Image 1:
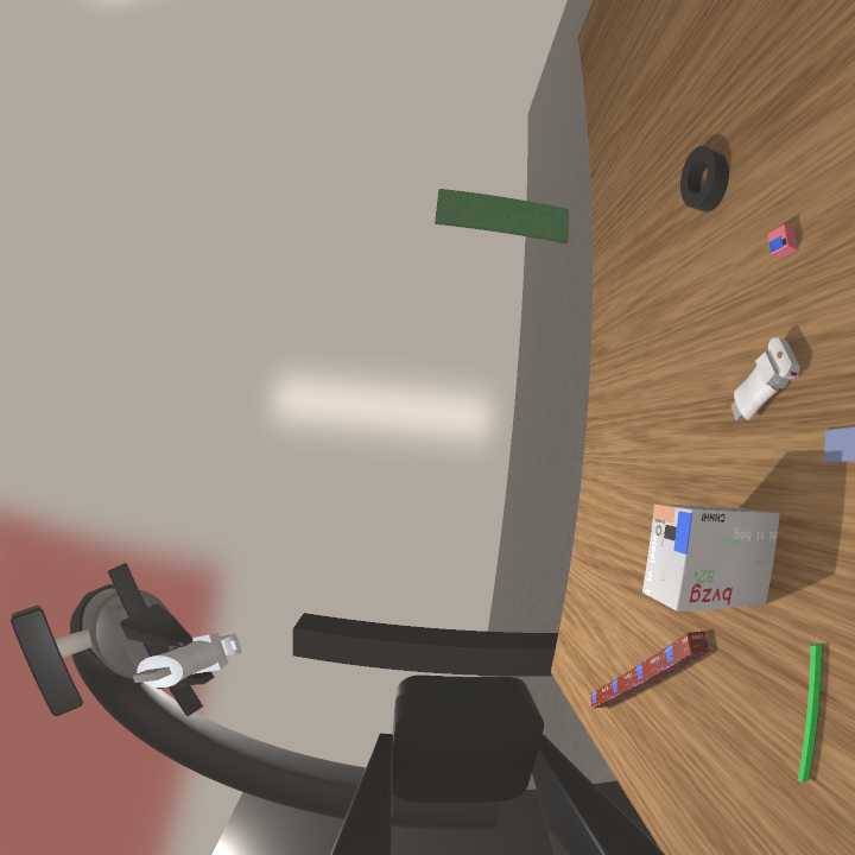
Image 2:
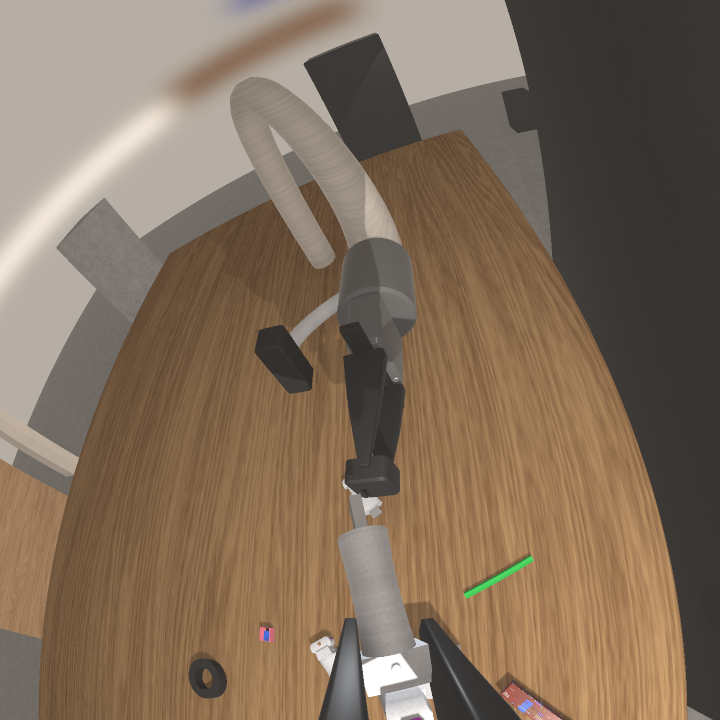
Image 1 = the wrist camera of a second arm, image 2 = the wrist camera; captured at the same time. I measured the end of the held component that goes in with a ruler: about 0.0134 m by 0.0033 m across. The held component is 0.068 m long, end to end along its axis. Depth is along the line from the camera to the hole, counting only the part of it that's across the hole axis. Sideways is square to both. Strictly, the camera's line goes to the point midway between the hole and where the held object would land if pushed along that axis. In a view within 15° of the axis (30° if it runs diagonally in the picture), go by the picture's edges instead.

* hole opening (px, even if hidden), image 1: (478, 702)
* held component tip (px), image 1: (144, 678)
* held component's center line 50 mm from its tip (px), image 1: (204, 652)
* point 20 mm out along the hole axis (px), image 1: (468, 663)
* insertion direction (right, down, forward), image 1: [0.05, 0.02, -1.00]
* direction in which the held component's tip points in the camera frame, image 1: [-0.06, -0.20, -0.98]
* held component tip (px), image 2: (354, 500)
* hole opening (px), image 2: (366, 492)
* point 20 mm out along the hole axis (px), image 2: (365, 522)
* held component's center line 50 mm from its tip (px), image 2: (393, 667)
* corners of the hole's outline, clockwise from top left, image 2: (359, 489), (365, 489), (373, 495), (367, 496)
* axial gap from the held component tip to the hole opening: 46.9 mm
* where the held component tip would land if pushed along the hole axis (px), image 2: (360, 372)
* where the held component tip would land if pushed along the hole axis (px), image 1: (81, 740)
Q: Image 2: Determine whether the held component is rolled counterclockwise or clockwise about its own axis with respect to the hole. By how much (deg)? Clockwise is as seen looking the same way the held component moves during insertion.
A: clockwise, 23 degrees
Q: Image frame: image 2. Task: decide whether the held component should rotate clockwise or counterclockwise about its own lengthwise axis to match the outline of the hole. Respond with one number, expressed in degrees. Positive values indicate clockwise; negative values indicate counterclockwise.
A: -23
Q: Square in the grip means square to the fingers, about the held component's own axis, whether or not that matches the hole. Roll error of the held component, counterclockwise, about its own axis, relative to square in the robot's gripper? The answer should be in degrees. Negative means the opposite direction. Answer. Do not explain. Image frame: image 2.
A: 4
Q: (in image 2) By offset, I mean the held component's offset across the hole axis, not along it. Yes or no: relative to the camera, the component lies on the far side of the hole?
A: No
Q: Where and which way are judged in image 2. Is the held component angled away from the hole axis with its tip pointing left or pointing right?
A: left
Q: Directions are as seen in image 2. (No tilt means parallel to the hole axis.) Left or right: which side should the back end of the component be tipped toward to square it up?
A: Left
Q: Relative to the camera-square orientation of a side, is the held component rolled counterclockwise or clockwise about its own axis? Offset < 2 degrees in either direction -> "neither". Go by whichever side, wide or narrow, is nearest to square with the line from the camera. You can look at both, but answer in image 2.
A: clockwise
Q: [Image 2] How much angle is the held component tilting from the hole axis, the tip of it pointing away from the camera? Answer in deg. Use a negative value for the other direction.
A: -2
